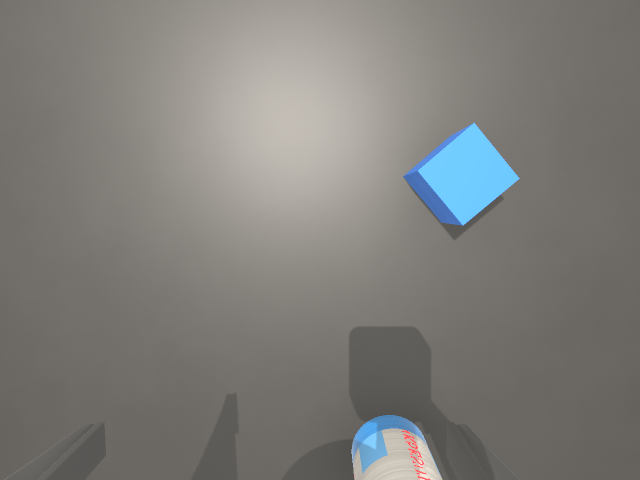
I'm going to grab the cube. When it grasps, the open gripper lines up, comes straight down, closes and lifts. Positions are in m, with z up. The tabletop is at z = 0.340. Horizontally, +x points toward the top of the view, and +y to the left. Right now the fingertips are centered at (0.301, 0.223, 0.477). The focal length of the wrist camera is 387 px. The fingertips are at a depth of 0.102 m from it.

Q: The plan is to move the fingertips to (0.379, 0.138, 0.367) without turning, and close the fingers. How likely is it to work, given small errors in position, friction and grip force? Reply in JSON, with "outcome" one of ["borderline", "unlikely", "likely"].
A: {"outcome": "likely"}

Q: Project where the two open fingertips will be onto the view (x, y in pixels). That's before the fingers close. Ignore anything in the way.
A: (375, 173) and (546, 172)
